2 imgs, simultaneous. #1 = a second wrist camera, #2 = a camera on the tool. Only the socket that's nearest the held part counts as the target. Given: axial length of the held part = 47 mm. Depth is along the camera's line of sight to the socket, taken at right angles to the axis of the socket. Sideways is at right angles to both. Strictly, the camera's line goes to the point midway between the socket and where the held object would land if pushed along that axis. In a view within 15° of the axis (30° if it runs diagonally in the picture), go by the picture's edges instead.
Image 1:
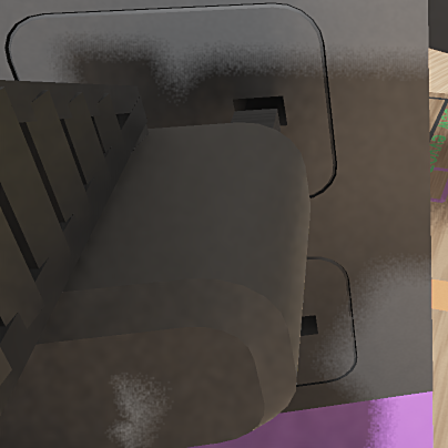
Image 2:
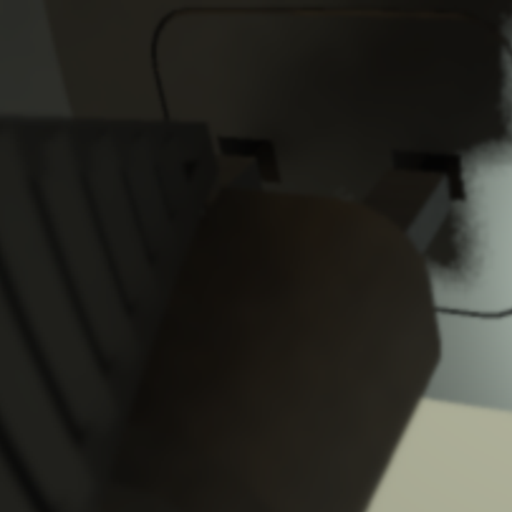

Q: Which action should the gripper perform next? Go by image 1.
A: It's lined up and straight, so slide it straight in.
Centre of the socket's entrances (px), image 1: x=187, y=117
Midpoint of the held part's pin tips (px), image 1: x=183, y=125
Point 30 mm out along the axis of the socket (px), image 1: x=125, y=247
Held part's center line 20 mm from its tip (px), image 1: x=144, y=205
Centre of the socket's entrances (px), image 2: x=333, y=167
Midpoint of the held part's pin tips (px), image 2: x=324, y=177
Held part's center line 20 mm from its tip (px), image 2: x=227, y=290
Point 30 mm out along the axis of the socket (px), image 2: x=180, y=344
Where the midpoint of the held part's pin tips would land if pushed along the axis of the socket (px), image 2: x=334, y=167
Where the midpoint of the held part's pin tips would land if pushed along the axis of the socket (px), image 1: x=187, y=117
